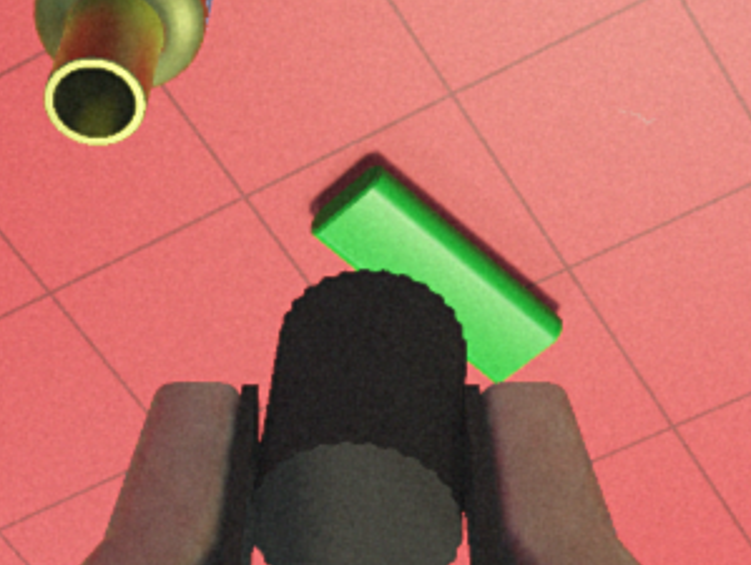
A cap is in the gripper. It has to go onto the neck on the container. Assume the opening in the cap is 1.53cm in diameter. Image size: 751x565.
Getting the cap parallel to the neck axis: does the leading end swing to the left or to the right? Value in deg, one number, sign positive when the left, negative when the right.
+3
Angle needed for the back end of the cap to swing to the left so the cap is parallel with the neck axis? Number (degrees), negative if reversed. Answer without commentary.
-3
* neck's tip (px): [94, 102]
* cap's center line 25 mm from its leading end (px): [356, 514]
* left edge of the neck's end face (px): [43, 95]
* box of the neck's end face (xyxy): [43, 58, 145, 146]
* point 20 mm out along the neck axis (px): [68, 189]
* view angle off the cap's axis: 39 deg
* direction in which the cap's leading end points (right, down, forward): [0.07, -0.41, 0.91]
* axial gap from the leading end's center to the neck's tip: 44.4 mm
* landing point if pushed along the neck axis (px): [377, 125]
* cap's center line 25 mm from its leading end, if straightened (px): [369, 515]
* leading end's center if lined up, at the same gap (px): [30, 318]
